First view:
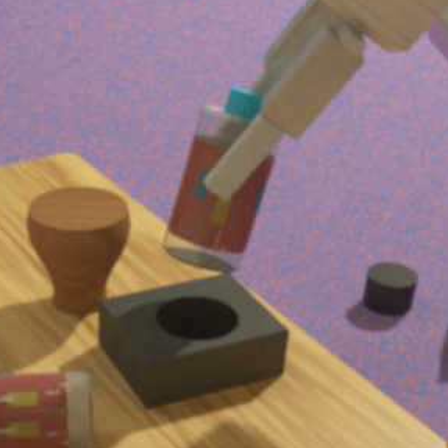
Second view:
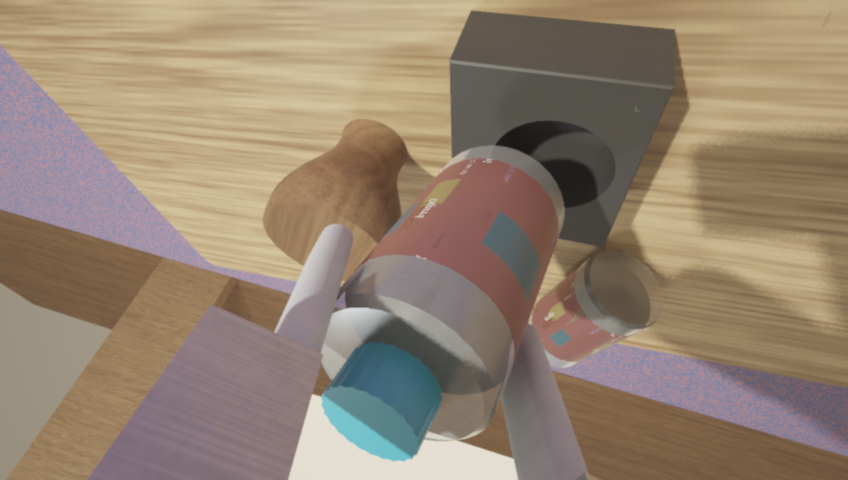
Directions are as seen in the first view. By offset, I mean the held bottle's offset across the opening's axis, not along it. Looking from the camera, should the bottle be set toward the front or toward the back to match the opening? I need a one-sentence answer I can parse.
It should be set toward the front.

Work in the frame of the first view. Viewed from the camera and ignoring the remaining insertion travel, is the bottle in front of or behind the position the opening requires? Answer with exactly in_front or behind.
behind

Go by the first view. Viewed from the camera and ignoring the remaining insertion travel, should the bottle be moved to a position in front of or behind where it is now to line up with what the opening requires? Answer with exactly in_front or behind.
in_front

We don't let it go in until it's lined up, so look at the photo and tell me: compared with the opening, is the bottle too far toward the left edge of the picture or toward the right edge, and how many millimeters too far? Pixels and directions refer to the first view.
Toward the left edge, 0.7 mm

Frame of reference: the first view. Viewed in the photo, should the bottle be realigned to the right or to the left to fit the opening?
Right

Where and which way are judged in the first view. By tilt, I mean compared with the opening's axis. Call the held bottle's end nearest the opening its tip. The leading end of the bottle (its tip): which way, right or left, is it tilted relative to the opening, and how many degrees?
Left, 13°

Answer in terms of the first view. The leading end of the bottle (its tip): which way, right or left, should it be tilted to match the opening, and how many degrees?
Right, 13°

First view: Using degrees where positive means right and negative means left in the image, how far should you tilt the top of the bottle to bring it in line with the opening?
-13°

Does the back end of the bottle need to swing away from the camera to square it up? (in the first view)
No
